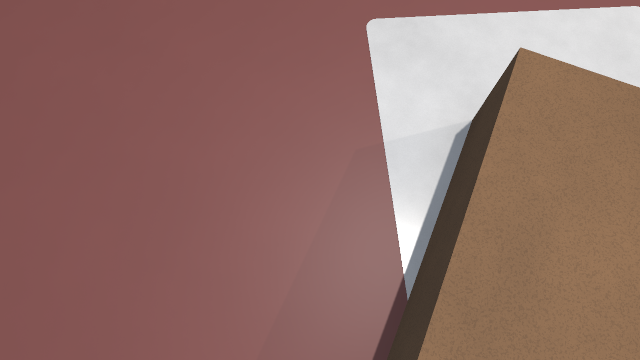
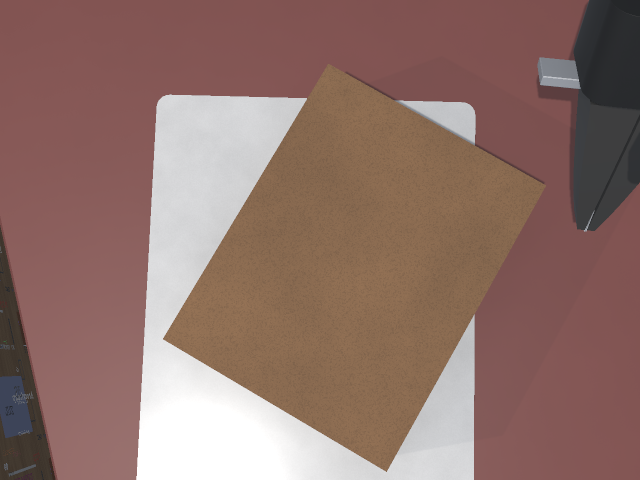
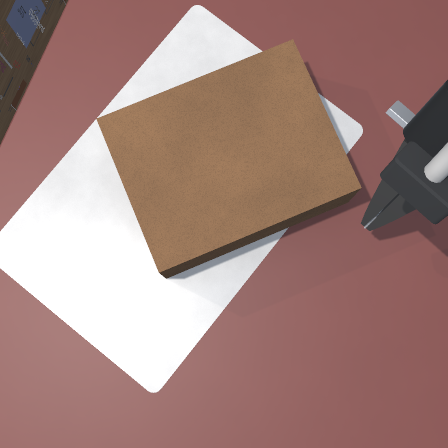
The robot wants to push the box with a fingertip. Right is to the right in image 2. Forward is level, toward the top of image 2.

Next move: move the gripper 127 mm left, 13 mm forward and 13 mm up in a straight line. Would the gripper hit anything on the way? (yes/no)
yes
